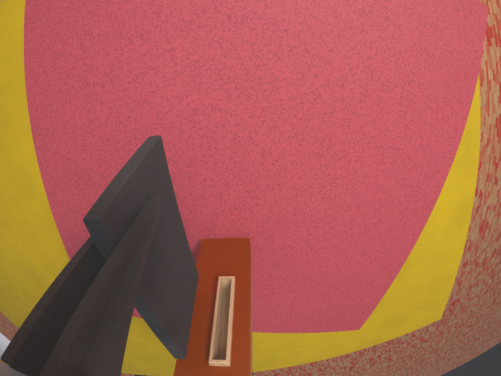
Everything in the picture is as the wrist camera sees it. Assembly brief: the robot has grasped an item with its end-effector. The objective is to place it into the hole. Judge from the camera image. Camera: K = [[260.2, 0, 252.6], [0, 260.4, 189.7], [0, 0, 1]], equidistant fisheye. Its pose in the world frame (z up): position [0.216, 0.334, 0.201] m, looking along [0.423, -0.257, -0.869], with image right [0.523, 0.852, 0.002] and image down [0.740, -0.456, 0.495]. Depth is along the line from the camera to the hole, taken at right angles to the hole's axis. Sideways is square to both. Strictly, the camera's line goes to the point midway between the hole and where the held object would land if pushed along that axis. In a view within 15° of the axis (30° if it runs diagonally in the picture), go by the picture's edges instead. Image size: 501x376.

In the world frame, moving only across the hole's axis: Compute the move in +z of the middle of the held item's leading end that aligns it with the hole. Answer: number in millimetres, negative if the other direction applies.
-2

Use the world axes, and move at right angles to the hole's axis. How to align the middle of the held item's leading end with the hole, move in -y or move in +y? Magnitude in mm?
+y, 22 mm

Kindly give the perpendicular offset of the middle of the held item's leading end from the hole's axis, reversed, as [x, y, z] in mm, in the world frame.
[12.2, 21.7, -2.4]

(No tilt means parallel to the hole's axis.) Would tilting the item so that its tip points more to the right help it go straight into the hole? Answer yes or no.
no

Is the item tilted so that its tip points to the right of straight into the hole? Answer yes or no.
yes

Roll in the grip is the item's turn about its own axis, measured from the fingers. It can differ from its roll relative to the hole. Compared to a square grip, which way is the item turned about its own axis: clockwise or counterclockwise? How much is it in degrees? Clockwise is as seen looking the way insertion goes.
0 deg

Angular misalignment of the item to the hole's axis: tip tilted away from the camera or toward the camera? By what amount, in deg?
Away, 3 deg

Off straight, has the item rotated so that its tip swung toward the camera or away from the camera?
Away from the camera

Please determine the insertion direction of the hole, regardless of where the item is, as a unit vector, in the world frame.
[0.87, -0.49, 0.00]
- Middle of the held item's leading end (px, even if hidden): (187, 314)
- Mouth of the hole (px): (222, 314)
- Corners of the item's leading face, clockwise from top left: (190, 277), (198, 277), (185, 358), (176, 357)
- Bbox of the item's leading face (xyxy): [176, 277, 198, 358]
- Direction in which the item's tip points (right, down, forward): [0.06, 0.84, 0.55]
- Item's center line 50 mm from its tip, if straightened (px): (170, 267)
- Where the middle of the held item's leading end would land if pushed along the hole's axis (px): (188, 316)
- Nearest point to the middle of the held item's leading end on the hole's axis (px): (222, 312)
